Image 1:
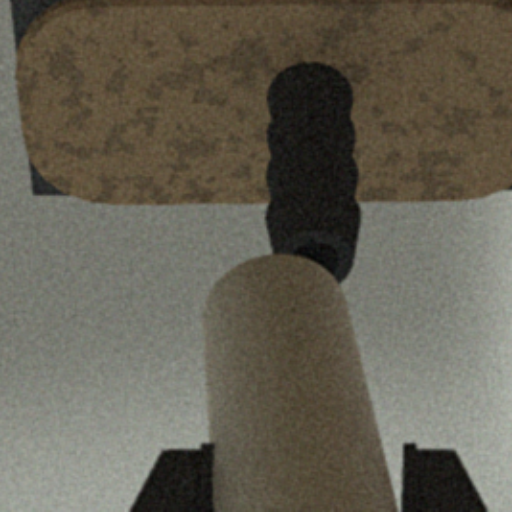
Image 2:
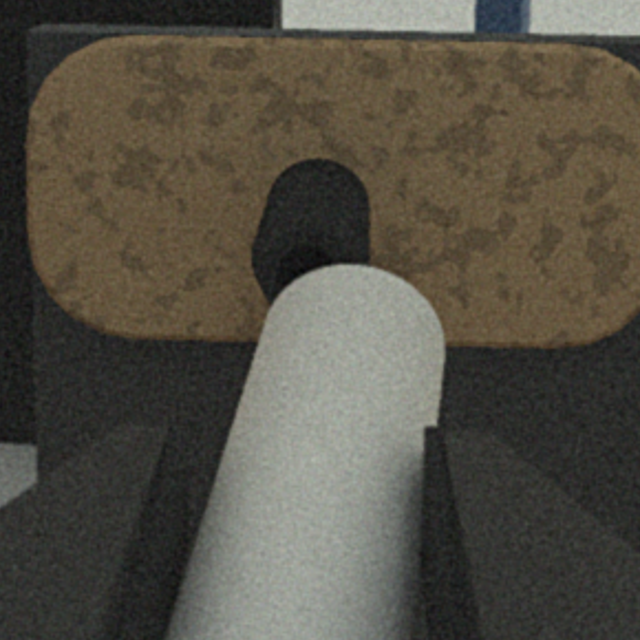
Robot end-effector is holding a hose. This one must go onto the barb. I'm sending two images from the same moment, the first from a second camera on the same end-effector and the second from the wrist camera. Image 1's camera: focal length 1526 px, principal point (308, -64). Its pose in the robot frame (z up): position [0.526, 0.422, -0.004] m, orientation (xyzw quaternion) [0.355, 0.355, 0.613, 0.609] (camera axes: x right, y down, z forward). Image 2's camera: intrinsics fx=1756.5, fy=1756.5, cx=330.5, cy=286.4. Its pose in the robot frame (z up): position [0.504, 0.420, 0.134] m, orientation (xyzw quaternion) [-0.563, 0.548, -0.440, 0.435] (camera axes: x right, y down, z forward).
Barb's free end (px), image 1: (314, 261)
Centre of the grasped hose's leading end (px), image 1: (275, 318)
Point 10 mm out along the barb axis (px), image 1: (316, 332)
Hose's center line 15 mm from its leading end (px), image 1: (289, 411)
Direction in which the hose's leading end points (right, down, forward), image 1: [-0.10, -0.28, 0.95]
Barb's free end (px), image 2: (308, 275)
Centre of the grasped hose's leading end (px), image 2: (353, 345)
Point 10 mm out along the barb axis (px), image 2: (303, 305)
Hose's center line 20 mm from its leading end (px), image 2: (322, 490)
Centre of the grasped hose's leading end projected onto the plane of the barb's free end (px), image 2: (355, 309)
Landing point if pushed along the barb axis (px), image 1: (275, 240)
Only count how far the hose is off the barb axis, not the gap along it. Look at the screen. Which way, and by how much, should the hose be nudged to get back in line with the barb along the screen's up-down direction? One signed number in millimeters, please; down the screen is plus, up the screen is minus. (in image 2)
-2.8 mm
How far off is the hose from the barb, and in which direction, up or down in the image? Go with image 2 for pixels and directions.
2.8 mm down
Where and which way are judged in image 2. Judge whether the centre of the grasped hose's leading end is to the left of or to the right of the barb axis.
Right
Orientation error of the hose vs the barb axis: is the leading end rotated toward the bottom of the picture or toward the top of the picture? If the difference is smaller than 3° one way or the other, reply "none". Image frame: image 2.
Up
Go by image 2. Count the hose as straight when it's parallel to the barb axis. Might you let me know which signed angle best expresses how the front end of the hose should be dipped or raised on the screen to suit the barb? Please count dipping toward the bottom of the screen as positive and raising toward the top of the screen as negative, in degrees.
+13°
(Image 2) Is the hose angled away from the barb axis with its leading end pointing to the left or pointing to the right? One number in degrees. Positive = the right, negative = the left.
+5
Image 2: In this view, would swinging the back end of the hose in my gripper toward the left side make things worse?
Yes
